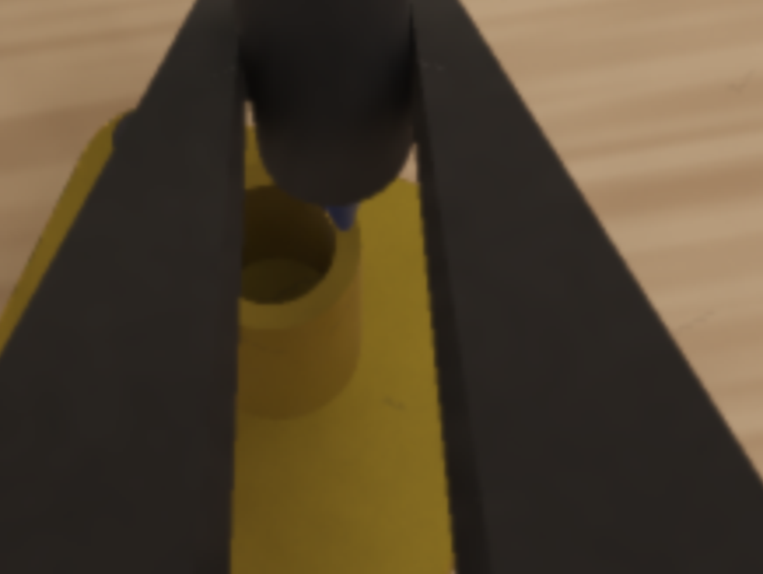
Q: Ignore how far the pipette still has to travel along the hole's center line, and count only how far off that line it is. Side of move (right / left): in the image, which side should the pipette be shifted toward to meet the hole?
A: Left
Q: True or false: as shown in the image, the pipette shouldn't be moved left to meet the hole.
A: False
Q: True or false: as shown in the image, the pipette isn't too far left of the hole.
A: True
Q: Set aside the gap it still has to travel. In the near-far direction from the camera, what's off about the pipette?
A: It's too far from the camera.
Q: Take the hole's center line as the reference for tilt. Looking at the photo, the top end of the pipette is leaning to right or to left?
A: left
